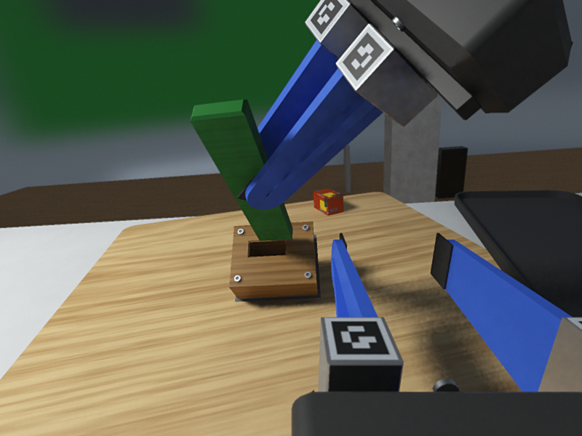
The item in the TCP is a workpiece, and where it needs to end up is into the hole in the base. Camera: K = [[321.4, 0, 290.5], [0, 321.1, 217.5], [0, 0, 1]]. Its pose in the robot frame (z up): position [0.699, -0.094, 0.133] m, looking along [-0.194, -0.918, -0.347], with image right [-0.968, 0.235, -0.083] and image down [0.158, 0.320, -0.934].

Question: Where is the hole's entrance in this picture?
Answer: (267, 247)
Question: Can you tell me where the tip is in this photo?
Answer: (276, 235)
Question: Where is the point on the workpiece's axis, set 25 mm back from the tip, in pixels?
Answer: (268, 216)
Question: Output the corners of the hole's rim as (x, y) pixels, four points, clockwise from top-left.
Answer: (249, 241), (285, 239), (285, 254), (249, 256)
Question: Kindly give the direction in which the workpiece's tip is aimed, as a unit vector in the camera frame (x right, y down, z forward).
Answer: [0.17, 0.50, 0.85]
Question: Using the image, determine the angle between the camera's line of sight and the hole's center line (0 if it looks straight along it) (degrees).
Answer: 27
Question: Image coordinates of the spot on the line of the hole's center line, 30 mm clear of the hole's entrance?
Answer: (259, 226)
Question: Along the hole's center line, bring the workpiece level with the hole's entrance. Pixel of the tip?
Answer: (278, 240)
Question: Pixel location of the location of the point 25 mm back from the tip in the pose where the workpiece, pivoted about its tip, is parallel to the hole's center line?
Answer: (271, 216)
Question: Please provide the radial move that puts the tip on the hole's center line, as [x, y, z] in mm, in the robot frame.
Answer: [8.4, 2.1, -3.4]
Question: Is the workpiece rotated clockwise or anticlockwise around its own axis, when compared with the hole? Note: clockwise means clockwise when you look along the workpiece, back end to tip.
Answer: clockwise
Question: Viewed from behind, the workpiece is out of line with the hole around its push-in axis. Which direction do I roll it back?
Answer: Counterclockwise
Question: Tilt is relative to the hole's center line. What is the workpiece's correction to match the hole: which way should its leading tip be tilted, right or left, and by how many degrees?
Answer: Left, 5 degrees
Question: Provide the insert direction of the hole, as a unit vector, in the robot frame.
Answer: [-0.17, -0.60, -0.78]
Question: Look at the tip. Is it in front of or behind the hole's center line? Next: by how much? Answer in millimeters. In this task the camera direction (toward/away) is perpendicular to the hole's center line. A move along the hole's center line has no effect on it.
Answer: 3.2 mm behind
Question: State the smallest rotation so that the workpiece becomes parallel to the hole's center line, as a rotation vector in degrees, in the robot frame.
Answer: [-1, -4, 3]
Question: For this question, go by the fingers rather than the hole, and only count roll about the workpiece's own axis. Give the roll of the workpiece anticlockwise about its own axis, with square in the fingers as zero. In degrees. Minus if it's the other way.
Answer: -21
